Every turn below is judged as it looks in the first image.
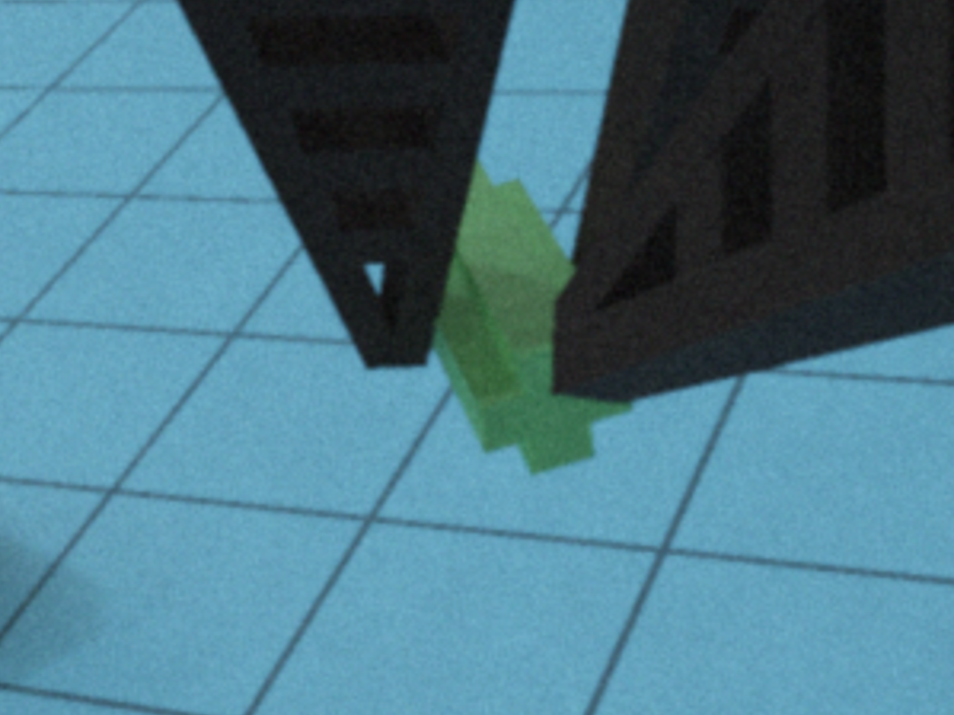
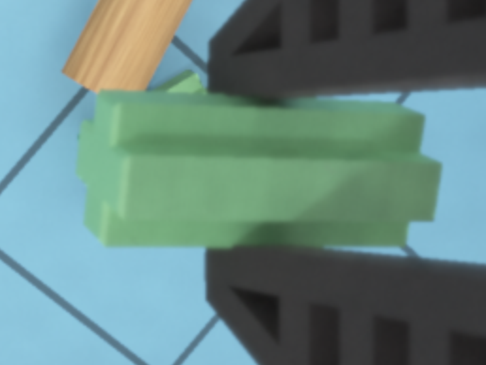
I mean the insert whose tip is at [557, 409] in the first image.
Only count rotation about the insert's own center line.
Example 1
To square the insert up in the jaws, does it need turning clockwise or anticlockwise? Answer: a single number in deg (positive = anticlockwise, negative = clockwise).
-15
